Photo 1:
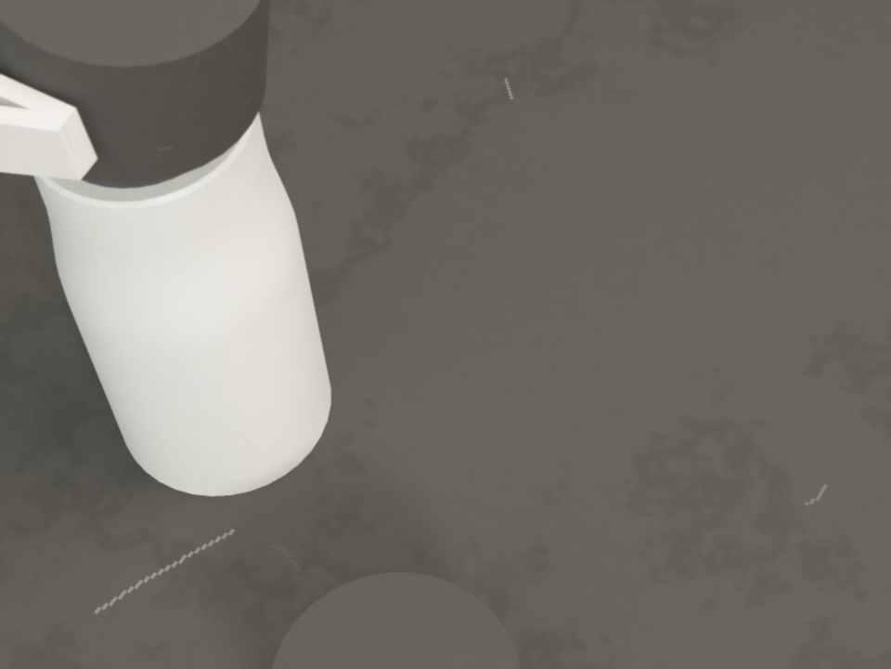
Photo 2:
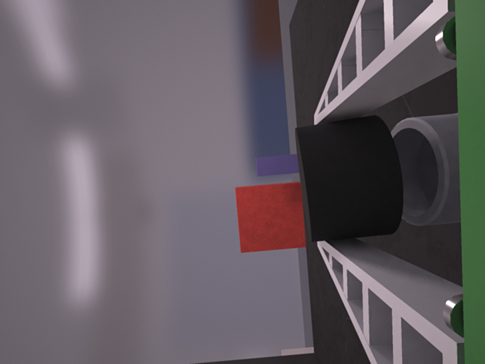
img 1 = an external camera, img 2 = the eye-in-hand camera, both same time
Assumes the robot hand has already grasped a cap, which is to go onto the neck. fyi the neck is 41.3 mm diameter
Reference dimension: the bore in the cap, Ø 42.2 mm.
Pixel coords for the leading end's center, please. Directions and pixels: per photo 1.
[130, 73]
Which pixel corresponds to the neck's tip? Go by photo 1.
[137, 112]
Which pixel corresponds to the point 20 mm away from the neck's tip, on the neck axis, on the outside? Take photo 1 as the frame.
[113, 32]
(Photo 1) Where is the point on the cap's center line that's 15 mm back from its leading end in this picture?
[126, 13]
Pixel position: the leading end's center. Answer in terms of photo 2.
[379, 174]
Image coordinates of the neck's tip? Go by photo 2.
[407, 172]
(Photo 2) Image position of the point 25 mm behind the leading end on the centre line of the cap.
[313, 183]
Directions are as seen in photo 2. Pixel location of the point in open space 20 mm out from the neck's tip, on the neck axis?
[356, 176]
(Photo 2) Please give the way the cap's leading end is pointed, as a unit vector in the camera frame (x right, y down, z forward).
[0.98, -0.13, -0.17]
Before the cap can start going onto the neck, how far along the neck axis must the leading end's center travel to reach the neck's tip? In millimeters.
10.6 mm
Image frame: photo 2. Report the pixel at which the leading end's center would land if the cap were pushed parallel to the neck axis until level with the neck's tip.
[406, 172]
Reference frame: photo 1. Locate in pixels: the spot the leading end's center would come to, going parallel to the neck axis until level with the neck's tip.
[142, 114]
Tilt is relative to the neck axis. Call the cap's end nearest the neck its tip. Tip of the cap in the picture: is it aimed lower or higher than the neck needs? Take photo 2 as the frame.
higher
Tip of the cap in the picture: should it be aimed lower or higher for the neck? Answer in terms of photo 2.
lower
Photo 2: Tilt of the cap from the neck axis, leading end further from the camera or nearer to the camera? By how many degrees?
Nearer, 10 deg
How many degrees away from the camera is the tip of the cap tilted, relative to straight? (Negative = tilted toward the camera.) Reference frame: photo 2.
-10°
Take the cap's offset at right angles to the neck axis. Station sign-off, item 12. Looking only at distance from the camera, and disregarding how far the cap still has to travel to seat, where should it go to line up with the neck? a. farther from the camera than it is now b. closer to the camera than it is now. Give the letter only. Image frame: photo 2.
b
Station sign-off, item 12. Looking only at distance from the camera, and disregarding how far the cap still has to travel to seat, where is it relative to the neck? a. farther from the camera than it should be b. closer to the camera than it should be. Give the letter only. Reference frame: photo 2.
a
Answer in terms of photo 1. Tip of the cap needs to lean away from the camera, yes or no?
No
